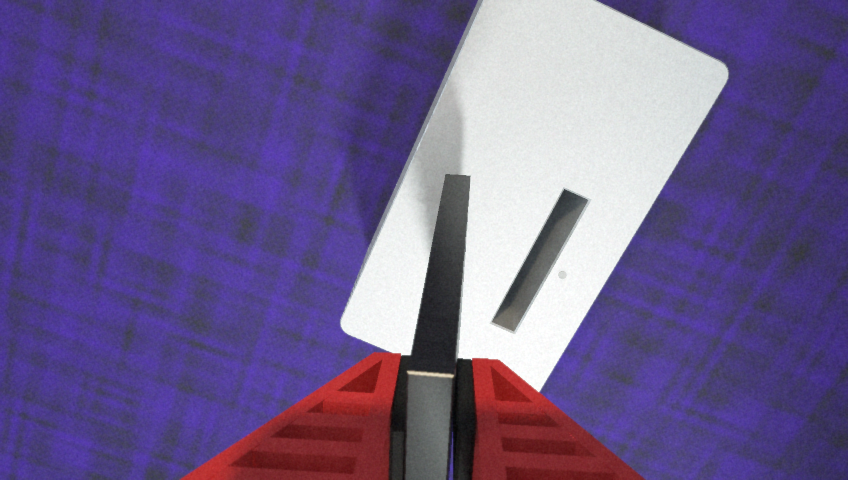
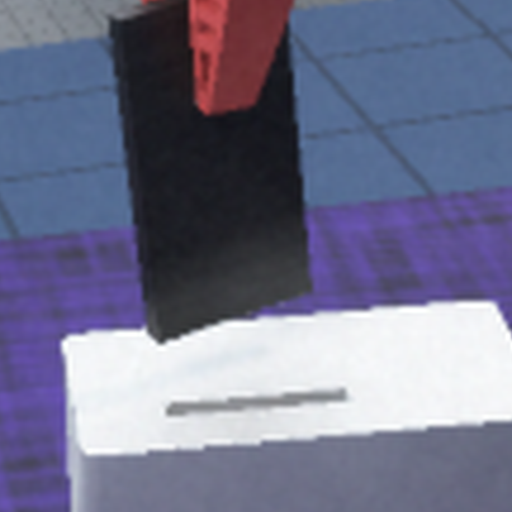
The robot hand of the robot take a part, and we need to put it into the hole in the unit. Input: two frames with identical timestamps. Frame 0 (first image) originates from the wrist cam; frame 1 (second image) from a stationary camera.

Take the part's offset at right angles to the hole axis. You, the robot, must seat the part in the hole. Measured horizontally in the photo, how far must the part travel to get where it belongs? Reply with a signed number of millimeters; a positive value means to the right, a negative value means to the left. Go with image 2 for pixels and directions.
+5.0 mm
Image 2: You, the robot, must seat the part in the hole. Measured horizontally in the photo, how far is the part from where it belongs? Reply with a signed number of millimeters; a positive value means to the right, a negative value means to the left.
-5.0 mm
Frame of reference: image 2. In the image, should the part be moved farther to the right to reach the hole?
Yes
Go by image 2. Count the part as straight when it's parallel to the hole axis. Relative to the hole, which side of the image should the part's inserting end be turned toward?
Left
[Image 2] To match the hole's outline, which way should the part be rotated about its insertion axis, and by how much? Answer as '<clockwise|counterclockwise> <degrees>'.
clockwise 22
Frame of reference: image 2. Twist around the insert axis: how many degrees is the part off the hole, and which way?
22°, counterclockwise
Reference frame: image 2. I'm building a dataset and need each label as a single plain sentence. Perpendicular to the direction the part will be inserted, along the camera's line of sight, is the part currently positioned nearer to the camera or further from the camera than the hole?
It is positioned further from the camera.
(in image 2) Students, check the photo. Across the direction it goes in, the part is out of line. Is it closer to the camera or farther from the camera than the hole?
Farther
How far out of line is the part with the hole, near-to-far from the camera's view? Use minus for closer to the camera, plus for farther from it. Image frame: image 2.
+20.4 mm
